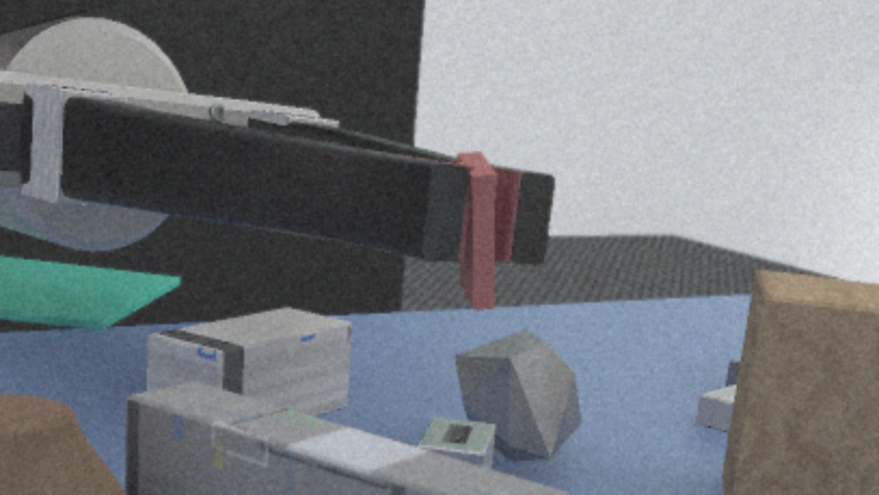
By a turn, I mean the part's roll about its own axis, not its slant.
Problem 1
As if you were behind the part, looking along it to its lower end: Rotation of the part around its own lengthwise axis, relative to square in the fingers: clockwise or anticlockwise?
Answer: Clockwise
